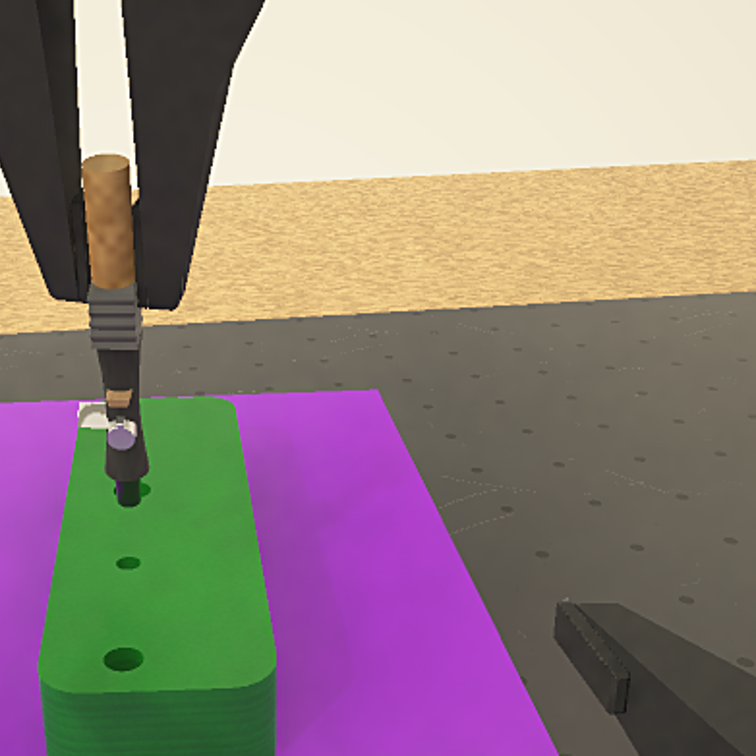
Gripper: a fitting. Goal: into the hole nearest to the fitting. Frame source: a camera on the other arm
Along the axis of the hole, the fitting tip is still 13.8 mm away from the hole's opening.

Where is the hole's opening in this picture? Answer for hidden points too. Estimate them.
x=128, y=563

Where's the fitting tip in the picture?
x=129, y=500

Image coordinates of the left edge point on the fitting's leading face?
x=116, y=500

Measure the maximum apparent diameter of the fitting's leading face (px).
25 px

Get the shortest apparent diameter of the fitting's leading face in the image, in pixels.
16 px

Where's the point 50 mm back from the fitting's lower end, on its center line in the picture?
x=110, y=232

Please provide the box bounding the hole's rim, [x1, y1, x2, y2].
[115, 556, 140, 569]

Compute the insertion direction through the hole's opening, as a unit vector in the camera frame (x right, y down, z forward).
[0.03, 0.90, 0.43]

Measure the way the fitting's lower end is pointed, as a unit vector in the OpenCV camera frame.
[0.03, 0.80, 0.61]

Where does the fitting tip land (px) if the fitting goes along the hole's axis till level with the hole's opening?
x=133, y=568

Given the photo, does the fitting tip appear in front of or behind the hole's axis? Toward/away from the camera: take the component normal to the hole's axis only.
In front

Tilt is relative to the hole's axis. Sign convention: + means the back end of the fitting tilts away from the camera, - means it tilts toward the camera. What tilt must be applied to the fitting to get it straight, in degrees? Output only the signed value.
+12.0

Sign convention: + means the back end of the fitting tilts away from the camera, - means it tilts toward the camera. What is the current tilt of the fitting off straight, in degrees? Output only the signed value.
-12.0
